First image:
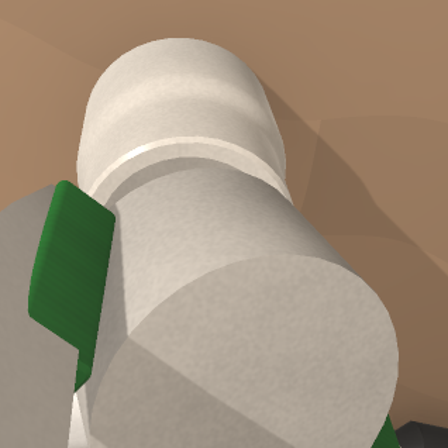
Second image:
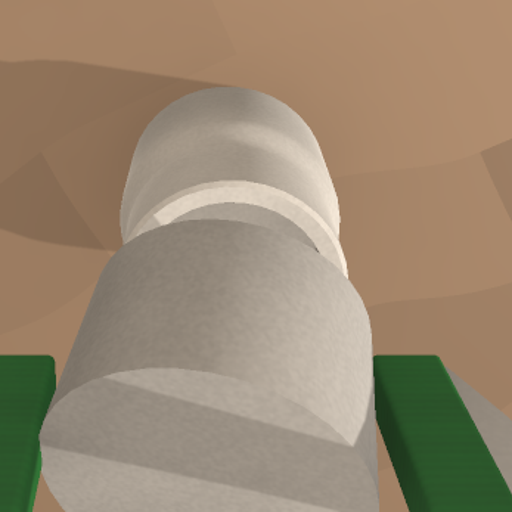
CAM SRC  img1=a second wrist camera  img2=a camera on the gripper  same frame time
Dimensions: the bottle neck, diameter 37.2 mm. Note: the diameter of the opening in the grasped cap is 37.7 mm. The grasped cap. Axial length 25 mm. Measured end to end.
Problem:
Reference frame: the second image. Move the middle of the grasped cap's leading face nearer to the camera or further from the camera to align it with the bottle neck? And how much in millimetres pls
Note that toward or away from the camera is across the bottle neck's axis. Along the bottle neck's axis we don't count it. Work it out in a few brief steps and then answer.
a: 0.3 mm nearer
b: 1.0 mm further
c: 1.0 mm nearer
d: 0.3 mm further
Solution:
The second image: leading end at (228, 327), bottle neck at (231, 288)
The first image: leading end at (191, 289), bottle neck at (187, 237)
Let g be the gap along the axis, d the offset away from the second image's camera, and s the offset to the right in the second image
s ≈ -0.8 mm
In the second image it looks 5.3 mm out along the axis: 0.53 g + 0.85 d = 5.3
In the first image it looks 7.6 mm out along the axis: 0.57 g - 0.62 d - 0.54 s = 7.6
Solving: g = 11.5 mm, d = -1.0 mm
Answer: b

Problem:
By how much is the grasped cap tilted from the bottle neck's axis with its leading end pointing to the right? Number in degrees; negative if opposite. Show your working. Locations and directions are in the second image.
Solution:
Leading end at (228, 327)
20 mm back along its center line: (207, 451)
If it were straight, that would be at (231, 427)
The difference has a component of 25.3 px to the left
At about 8.24 px/mm, that's 25.3 / 8.24 = 3.1 mm
Its rear end leans asin(3.1 / 20) = 9° that way, so its leading end points to the right
Answer: 9

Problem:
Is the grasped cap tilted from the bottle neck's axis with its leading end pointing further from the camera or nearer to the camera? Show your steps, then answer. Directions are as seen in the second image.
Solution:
If it were straight, the grasped cap would be seen about 35° from end-on
It's seen about 48° from end-on
Its rear end leans 48 - 35 = 13° further from the camera, so its leading end points nearer to the camera
Answer: Nearer
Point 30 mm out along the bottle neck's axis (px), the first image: (199, 375)
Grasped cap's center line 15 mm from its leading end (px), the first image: (225, 352)
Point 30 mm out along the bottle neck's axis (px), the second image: (237, 424)
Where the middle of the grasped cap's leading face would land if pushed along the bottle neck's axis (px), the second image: (226, 283)
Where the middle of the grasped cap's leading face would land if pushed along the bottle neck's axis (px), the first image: (187, 244)
